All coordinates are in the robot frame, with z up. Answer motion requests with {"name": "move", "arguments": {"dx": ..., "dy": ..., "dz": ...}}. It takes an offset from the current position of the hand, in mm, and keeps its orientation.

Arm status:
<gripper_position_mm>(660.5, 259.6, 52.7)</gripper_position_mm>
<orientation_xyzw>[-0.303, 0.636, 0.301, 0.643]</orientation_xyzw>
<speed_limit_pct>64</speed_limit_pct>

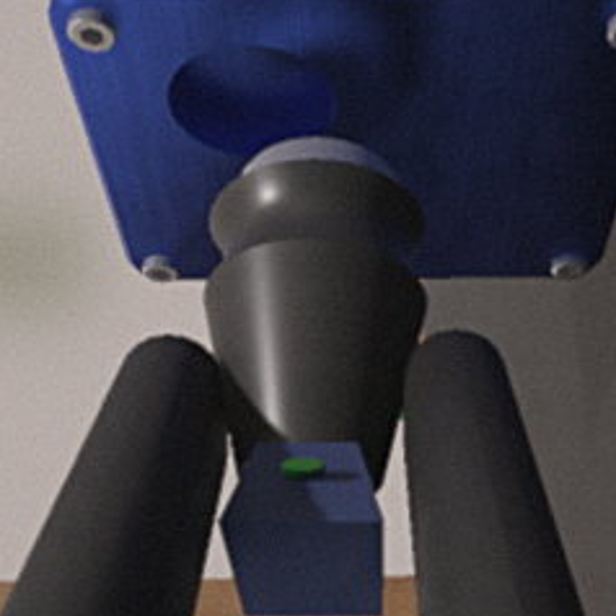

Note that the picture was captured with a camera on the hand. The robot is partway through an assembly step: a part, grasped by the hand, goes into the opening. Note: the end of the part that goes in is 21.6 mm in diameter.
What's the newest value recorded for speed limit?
64%
